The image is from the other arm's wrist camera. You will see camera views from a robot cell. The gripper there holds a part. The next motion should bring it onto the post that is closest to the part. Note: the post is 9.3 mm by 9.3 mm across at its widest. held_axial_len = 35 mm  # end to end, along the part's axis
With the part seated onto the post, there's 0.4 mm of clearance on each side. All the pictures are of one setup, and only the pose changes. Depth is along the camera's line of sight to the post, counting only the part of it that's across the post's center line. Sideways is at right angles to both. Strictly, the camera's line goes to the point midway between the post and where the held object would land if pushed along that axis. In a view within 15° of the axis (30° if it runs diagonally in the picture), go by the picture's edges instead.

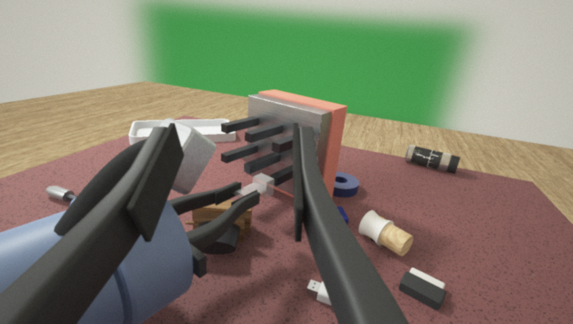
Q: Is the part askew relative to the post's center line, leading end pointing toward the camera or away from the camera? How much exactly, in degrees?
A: 0 degrees
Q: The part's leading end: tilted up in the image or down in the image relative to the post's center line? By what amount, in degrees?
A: 0 degrees
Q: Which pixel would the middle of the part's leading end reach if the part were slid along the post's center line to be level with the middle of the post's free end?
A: (273, 180)

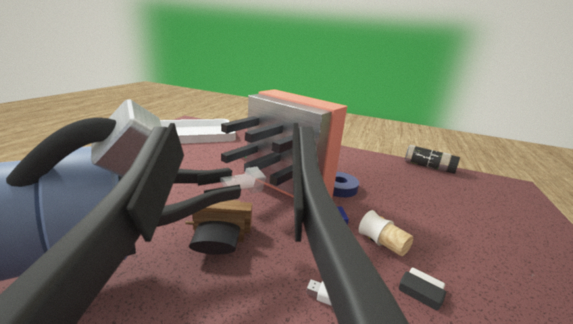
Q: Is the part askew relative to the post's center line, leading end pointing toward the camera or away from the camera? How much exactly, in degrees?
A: toward, 9 degrees
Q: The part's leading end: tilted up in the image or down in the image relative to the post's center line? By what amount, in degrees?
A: down, 13 degrees
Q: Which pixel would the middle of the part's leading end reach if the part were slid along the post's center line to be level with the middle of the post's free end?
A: (273, 172)

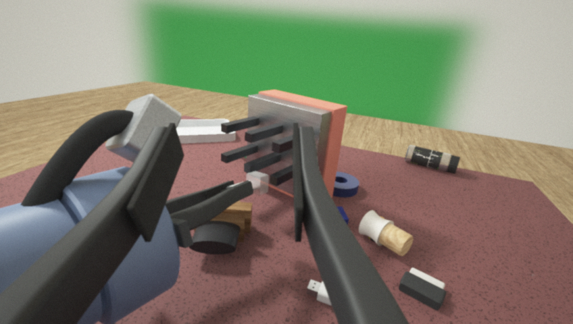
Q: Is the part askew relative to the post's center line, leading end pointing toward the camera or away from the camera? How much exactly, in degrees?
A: away, 4 degrees
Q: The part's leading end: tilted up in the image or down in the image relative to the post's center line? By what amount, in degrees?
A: down, 5 degrees
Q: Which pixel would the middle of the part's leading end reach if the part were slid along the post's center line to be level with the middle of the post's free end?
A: (273, 175)

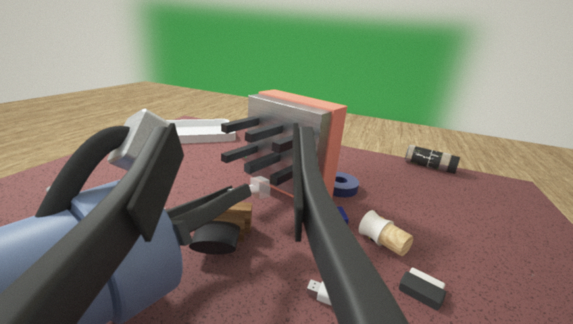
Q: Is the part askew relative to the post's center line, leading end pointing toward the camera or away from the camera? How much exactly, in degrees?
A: toward, 14 degrees
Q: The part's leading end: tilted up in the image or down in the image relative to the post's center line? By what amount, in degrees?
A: down, 13 degrees
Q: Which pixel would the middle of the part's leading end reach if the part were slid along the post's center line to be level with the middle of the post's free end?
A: (273, 182)

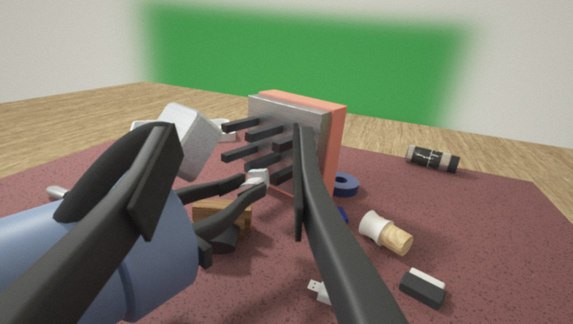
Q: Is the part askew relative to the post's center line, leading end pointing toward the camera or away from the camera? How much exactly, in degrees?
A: away, 30 degrees
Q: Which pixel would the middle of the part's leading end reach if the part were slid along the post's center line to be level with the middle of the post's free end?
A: (268, 173)

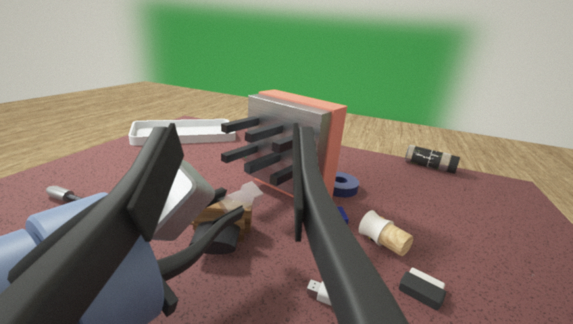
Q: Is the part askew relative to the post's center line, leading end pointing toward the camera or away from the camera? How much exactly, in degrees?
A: toward, 4 degrees
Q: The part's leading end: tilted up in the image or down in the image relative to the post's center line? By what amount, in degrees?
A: down, 3 degrees
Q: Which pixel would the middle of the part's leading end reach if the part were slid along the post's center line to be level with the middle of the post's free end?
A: (276, 182)

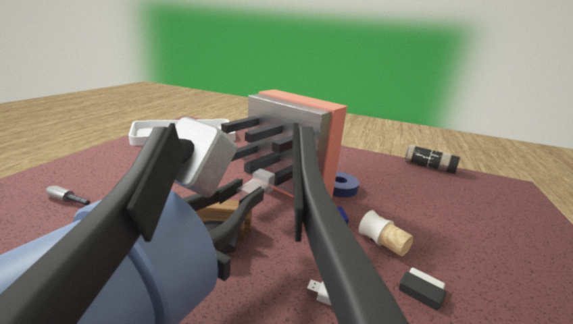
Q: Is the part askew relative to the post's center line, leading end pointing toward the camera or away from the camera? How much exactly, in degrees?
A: away, 6 degrees
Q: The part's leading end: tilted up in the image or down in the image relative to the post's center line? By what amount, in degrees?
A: up, 5 degrees
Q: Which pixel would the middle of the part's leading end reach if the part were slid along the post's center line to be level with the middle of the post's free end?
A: (273, 175)

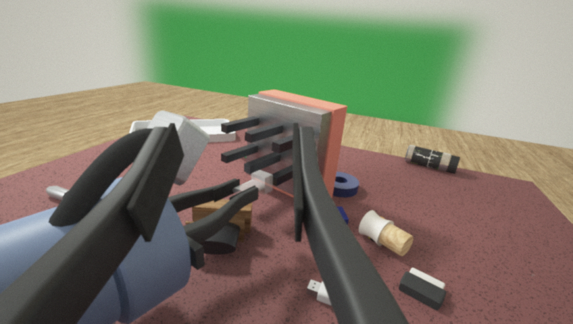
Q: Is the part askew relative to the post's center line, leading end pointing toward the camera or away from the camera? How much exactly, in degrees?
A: 0 degrees
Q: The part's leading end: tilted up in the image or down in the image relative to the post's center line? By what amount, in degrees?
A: 0 degrees
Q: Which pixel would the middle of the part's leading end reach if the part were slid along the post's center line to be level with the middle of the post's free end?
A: (272, 177)
